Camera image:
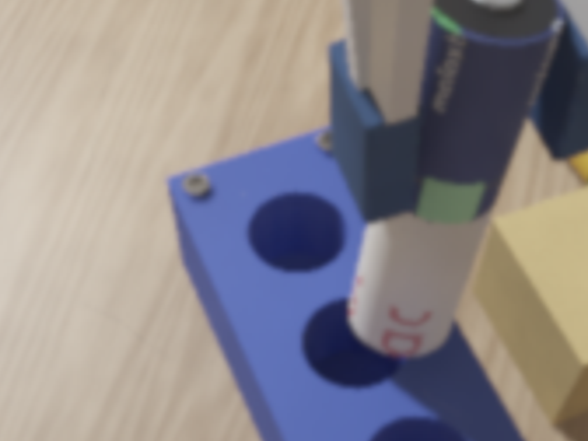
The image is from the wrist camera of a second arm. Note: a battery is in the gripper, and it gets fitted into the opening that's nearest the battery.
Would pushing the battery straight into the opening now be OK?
Not yet. Tilt the battery's back end 4 deg left and 8 deg to the near side, pivoting on its lower end. Move the battery 8.5 mm left and 5.0 mm to the near side. Then slide it straight in.

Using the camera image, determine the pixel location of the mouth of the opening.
(354, 342)

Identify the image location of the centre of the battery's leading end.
(399, 316)

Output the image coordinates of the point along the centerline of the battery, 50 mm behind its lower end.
(459, 114)

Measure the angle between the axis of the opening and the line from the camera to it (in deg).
31 deg

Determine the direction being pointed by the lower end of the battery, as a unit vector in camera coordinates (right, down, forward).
[-0.10, 0.53, 0.84]

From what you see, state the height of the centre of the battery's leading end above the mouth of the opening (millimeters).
4.0 mm

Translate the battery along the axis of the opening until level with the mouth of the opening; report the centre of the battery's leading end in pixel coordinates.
(397, 327)

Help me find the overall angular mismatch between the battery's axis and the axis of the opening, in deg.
9 deg
